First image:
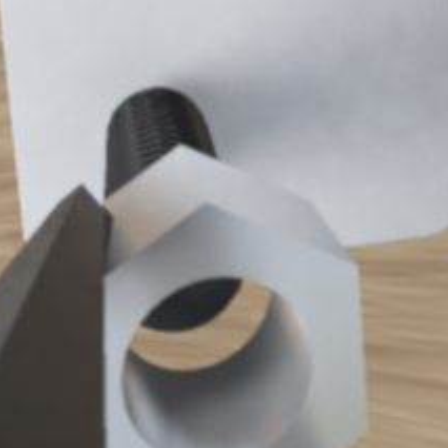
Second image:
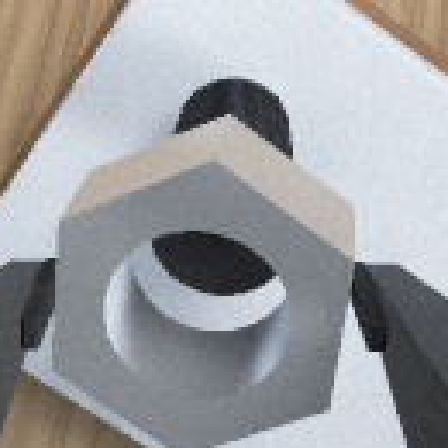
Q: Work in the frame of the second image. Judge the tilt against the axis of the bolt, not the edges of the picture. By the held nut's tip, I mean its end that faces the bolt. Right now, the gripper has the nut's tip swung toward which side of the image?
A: Right
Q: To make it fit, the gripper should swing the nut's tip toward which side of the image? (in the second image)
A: Left
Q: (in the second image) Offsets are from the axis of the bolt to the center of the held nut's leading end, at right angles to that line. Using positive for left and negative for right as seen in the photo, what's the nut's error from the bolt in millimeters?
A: +1.0 mm
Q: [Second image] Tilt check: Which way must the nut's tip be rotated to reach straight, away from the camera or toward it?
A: The tip must be rotated 4° away from the camera.
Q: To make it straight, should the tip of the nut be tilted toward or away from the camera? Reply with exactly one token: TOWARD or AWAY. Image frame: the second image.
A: AWAY
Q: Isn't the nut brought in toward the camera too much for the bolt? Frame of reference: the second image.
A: No
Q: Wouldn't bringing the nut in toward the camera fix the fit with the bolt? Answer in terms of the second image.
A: Yes
